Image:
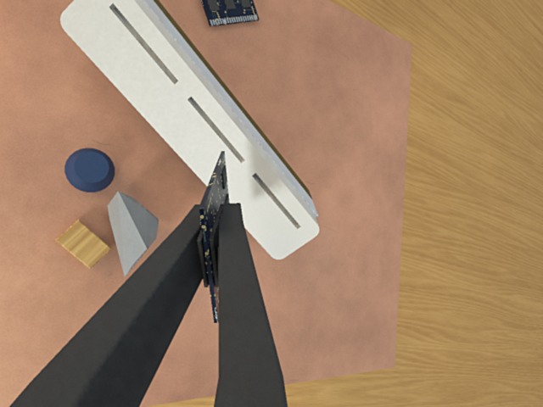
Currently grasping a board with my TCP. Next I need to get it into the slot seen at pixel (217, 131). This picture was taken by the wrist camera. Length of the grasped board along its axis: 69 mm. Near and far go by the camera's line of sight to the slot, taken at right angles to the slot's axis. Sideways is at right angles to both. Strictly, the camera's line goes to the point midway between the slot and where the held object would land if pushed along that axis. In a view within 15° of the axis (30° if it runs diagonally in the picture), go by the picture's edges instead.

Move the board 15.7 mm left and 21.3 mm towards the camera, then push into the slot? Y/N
No. Turn the board 36° counterclockwise, as seen from its tail end. Then make that move, and slide it straight in.
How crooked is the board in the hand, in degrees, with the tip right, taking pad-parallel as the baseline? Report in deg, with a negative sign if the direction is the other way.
-2
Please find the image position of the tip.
(227, 192)
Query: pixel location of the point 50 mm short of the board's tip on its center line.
(216, 241)
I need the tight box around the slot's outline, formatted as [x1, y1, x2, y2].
[187, 96, 245, 163]
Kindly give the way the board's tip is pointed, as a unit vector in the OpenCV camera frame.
[-0.03, -0.39, 0.92]
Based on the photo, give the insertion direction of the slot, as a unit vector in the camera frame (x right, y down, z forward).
[-0.03, -0.39, 0.92]
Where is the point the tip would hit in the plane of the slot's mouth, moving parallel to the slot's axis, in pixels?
(231, 175)
